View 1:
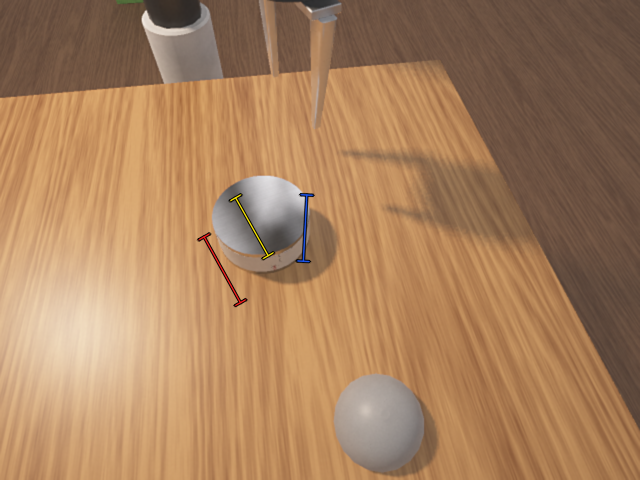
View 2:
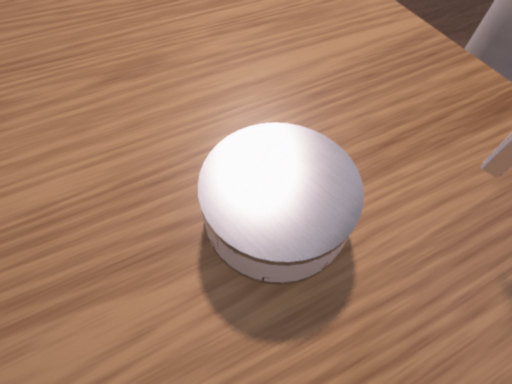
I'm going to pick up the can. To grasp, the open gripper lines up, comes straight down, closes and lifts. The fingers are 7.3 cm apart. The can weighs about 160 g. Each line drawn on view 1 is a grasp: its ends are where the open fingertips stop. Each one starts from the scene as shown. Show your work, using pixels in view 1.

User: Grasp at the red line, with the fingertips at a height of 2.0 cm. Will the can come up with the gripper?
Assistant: Open fingertips: [204, 236] and [240, 302]
Way in: clear.
Between the pads: nothing. They close 0.6 cm to the side of it.
Answer: No

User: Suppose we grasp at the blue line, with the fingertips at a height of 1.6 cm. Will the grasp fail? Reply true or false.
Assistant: Open fingertips: [303, 261] and [306, 195]
Way in: clear.
The fingers overlap it by 1.9 cm from their tips.
They only catch its edge, so the first finger pushes it aside.
Answer: true
